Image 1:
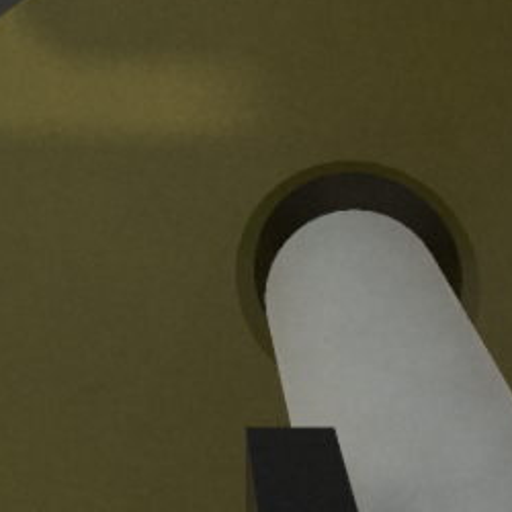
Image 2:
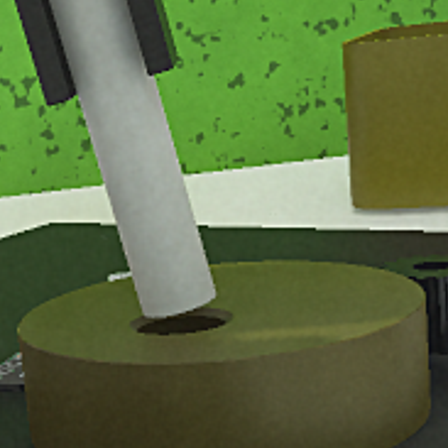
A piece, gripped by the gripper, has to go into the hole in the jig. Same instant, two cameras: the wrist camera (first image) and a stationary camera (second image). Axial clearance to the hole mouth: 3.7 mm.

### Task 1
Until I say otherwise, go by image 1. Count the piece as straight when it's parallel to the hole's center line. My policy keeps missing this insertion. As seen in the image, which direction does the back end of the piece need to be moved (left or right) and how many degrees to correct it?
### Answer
Left, 10 degrees

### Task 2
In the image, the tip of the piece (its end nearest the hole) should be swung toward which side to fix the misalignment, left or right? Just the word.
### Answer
right

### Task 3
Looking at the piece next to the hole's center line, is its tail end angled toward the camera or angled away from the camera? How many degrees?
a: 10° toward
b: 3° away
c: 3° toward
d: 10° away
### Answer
c

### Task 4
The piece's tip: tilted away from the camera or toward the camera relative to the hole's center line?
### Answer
away

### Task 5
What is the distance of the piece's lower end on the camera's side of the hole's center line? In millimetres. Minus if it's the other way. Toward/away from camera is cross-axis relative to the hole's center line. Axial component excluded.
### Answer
-0.3

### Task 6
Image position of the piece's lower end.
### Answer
[354, 298]

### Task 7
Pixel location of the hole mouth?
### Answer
[356, 280]

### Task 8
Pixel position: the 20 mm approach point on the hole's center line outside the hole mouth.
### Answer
[345, 372]

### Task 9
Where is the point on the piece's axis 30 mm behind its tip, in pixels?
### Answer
[413, 449]

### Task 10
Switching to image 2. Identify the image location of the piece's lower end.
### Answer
[179, 303]

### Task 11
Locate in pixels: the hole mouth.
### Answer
[181, 320]

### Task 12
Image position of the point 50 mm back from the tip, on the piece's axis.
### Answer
[113, 78]

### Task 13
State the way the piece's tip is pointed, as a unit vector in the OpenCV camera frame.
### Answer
[0.29, 0.93, 0.24]

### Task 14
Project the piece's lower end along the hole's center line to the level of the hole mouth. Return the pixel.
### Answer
[181, 320]

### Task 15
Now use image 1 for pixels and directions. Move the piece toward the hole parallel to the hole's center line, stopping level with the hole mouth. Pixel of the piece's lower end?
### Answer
[356, 283]
